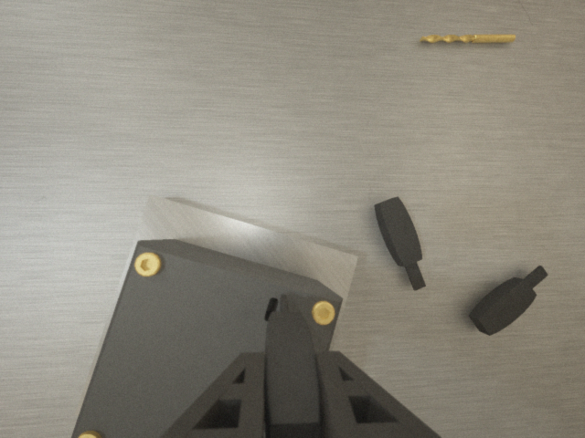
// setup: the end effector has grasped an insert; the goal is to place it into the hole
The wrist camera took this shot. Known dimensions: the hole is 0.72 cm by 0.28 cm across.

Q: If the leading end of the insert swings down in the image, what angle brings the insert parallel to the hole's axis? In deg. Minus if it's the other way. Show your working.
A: Leading end at (283, 303)
30 mm back along its center line: (289, 376)
If it were straight, that would be at (297, 336)
The difference has a component of 42.4 px down in the image
At about 5.11 px/mm, that's 42.4 / 5.11 = 8.3 mm
Its tail end leans asin(8.3 / 30) = 16° that way, so its leading end points up in the image
So: 16
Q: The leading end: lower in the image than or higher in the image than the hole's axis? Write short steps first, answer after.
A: Leading end at (283, 303), hole at (271, 309)
Gap along the axis ≈ 1.5 mm
Pushed straight in, it lands at (282, 302)
Its miss has a component of 7.1 px up in the image
Scale that way ≈ 3.39 px/mm
Offset = 7.1 / 3.39 = 2.1 mm
So: higher
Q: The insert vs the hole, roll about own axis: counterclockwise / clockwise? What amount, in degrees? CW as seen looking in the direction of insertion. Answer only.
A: counterclockwise, 16°
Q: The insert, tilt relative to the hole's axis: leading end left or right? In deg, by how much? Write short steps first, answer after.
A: Leading end at (283, 303)
30 mm back along its center line: (289, 376)
If it were straight, that would be at (297, 336)
The difference has a component of 7.2 px left
At about 4.98 px/mm, that's 7.2 / 4.98 = 1.4 mm
Its tail end leans asin(1.4 / 30) = 3° that way, so its leading end points right
So: right, 3°
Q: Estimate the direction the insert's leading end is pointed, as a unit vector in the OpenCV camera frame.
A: [-0.07, -0.22, 0.97]
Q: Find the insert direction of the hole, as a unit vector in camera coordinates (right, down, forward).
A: [-0.12, 0.05, 0.99]
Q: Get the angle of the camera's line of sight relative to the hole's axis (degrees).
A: 14°
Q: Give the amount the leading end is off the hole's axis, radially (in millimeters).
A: 4.0 mm
